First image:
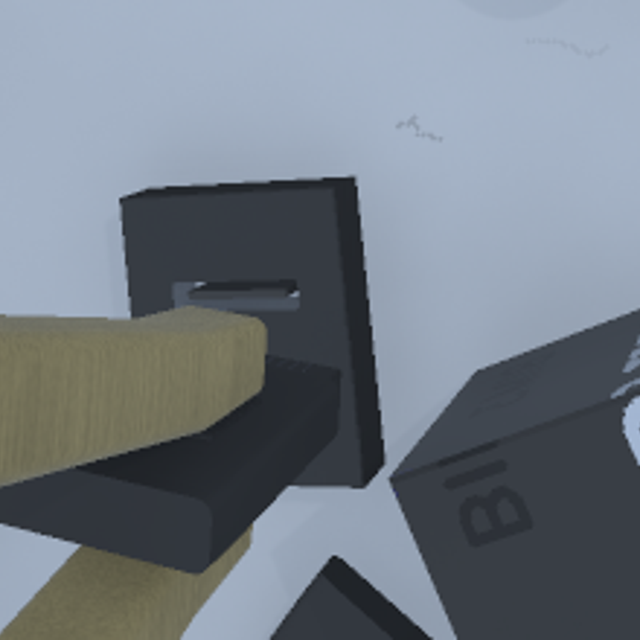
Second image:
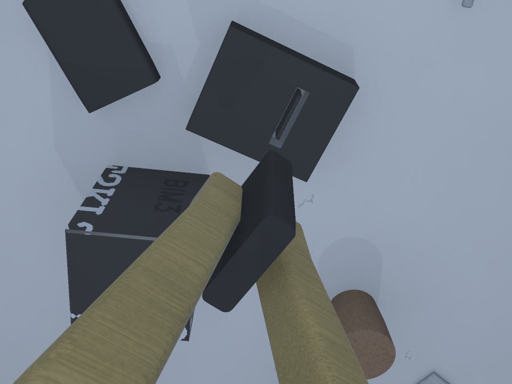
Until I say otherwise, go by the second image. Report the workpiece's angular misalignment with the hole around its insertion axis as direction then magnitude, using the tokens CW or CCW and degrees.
CW 11
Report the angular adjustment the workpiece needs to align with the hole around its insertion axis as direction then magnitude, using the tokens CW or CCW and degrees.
CCW 11
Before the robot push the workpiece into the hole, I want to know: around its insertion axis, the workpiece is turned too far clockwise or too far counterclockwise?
Too far clockwise
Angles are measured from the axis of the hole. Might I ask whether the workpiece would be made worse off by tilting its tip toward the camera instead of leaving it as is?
No
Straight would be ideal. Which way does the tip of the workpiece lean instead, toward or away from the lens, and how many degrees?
Away from the lens, 2°
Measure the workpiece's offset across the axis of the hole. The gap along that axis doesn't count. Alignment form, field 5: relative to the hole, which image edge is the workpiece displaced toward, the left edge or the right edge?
Left edge
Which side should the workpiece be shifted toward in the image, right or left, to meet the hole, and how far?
Right, 11.6 mm
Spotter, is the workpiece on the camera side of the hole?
No
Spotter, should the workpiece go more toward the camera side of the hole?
Yes
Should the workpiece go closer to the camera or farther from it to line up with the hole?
Closer
